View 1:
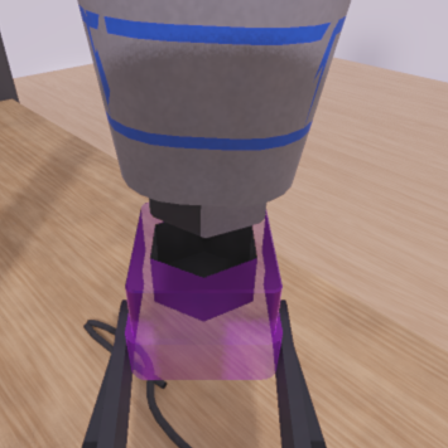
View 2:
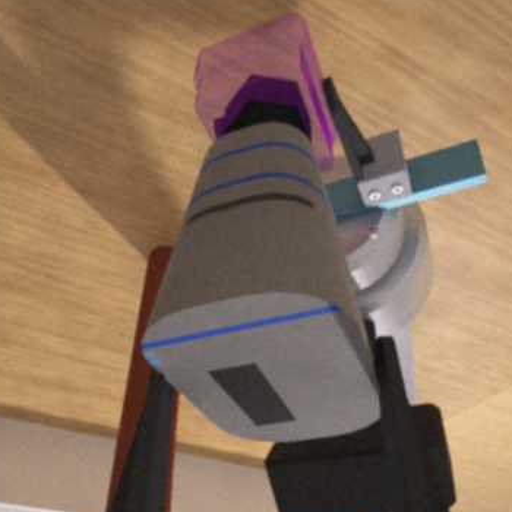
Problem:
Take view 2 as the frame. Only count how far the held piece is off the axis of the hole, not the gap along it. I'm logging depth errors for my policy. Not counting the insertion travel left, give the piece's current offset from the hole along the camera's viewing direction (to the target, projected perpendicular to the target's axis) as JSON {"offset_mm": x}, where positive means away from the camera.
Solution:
{"offset_mm": 1.2}

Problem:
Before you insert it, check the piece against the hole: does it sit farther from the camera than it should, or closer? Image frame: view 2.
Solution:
Farther

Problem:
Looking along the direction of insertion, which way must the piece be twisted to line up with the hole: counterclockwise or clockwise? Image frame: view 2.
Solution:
counterclockwise

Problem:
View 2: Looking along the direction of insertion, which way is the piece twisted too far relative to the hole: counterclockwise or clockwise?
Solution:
clockwise

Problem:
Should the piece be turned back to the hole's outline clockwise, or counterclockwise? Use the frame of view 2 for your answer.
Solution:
counterclockwise

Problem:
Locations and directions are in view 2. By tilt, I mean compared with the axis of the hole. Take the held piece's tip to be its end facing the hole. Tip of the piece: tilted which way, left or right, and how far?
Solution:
2° to the left

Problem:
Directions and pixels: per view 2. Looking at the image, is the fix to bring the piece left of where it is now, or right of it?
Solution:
The fix is to bring it left.

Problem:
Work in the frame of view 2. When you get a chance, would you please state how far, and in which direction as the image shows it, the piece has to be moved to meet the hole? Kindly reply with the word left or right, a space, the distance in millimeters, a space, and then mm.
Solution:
left 1.5 mm
